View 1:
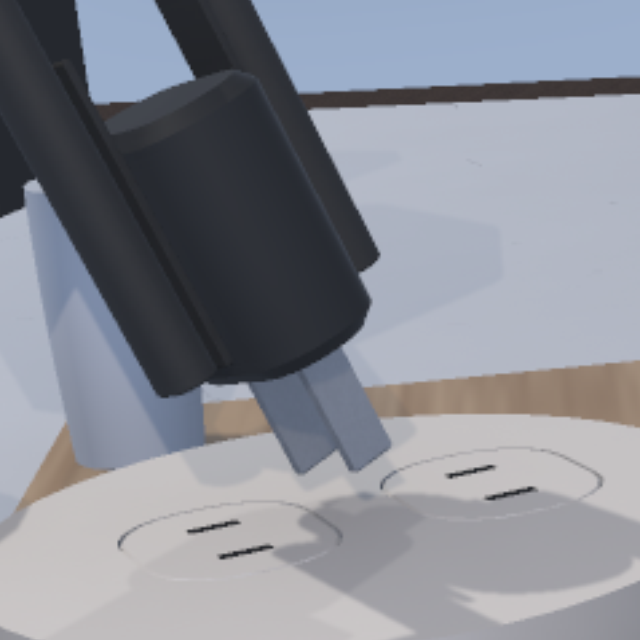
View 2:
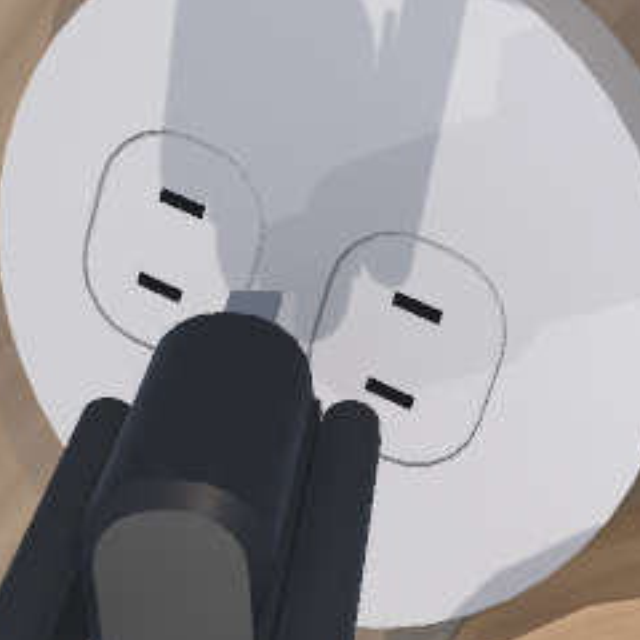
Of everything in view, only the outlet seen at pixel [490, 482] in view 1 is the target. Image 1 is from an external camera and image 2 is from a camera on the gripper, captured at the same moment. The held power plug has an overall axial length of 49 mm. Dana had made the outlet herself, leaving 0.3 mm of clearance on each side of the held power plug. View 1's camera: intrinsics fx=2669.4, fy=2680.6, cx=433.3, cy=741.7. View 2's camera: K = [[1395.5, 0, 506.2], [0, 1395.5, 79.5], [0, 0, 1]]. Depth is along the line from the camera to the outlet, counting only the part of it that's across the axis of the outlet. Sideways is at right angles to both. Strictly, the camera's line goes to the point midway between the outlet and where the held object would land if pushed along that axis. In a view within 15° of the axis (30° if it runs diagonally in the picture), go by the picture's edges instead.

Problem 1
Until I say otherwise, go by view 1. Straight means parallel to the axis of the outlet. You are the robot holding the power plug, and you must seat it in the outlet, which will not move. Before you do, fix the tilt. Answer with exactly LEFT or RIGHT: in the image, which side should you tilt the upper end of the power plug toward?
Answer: RIGHT
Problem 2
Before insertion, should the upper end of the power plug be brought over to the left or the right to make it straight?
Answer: right
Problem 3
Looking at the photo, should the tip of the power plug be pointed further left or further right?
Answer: It should be pointed further left.
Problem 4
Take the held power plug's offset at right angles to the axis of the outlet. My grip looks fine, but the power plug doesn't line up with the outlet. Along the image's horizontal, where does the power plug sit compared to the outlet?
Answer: To the left of it.
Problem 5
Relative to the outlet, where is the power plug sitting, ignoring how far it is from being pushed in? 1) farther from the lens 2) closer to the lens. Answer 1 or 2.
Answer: 2
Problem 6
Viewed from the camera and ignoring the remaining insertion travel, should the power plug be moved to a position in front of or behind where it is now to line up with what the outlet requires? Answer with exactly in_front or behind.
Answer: behind
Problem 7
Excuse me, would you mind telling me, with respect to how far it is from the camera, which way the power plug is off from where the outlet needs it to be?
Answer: Too near the camera
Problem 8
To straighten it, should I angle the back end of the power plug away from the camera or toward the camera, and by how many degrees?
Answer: Away from the camera, 2 degrees
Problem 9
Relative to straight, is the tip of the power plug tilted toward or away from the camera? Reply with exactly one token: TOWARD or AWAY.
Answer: AWAY
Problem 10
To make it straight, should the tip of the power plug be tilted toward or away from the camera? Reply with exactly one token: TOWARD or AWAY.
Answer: TOWARD
